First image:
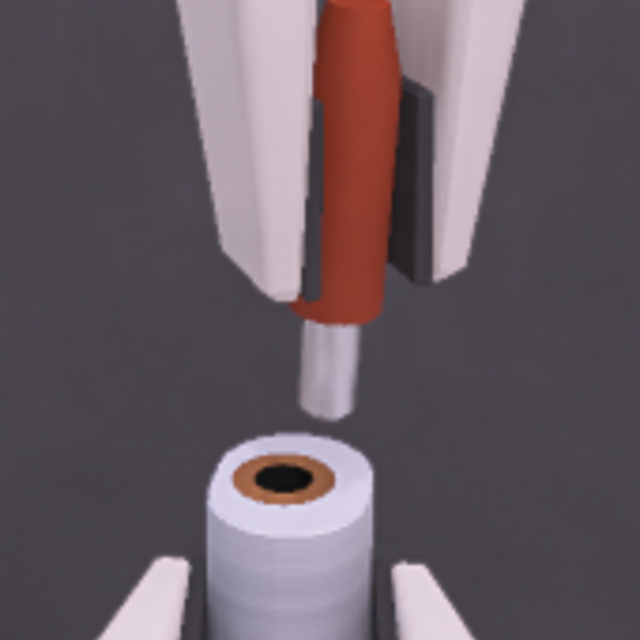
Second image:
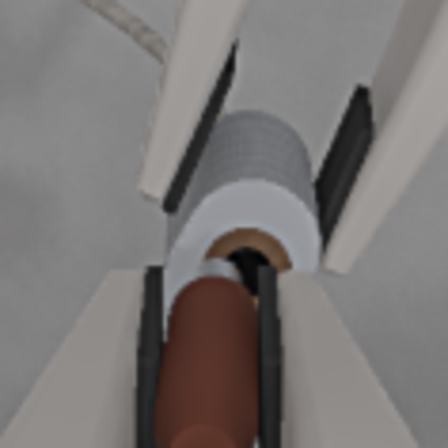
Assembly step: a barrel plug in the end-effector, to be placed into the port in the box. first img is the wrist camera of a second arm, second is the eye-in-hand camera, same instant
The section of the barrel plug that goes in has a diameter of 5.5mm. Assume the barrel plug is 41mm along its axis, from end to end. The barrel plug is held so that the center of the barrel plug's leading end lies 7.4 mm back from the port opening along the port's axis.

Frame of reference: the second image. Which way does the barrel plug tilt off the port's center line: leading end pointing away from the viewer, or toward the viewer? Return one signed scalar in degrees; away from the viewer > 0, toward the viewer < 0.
+6
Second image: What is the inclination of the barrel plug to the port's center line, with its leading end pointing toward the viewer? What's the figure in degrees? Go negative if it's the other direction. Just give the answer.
-6
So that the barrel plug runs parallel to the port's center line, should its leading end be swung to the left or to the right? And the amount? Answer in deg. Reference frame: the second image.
1° left
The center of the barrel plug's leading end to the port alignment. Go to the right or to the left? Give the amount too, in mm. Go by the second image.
3 mm right
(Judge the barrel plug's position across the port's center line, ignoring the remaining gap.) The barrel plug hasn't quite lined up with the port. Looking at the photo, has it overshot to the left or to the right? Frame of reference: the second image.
It has overshot to the left.
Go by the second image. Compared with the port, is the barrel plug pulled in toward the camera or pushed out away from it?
Pulled in
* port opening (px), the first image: (283,478)
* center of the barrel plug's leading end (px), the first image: (326,409)
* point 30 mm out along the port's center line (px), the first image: (286,175)
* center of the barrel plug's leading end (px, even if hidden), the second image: (216,282)
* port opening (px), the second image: (246,273)
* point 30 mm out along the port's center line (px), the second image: (250,423)
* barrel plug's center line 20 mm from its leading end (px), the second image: (210,359)
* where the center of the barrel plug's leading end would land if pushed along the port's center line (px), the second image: (216,251)
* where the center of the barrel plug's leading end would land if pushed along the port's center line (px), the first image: (325,484)
